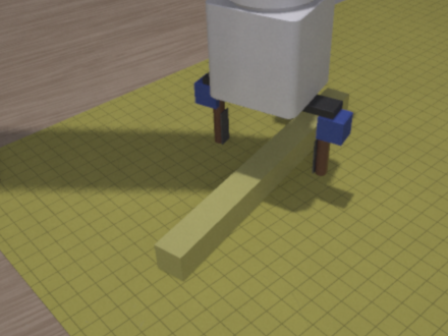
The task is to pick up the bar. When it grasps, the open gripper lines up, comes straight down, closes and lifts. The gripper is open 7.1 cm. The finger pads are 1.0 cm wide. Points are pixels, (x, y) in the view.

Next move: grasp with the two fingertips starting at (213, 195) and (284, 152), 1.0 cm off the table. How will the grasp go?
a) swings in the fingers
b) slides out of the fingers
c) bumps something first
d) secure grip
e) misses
c
